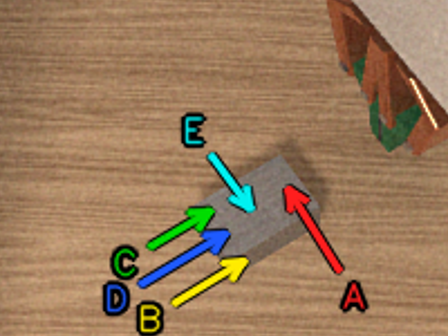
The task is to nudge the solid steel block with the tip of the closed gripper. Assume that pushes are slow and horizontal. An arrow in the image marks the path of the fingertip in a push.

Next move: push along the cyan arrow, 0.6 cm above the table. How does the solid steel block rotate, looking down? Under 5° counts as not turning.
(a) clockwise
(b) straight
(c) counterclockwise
b
